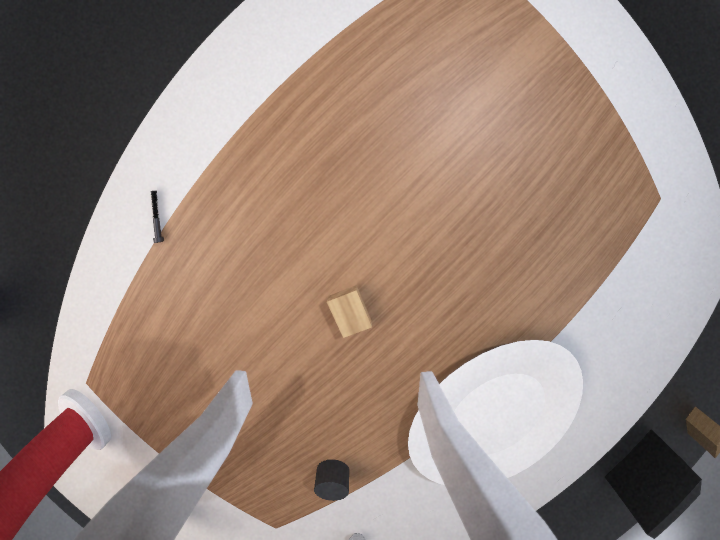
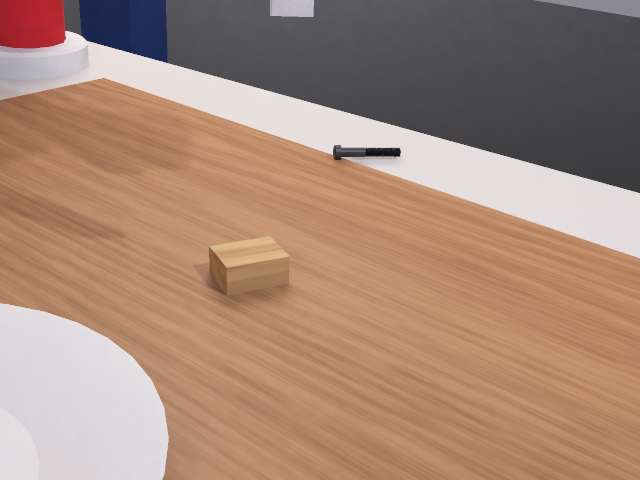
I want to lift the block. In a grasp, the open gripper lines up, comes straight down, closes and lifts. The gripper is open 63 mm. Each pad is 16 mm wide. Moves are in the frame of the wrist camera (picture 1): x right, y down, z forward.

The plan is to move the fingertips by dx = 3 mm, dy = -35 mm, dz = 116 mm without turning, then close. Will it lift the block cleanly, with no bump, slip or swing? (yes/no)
no
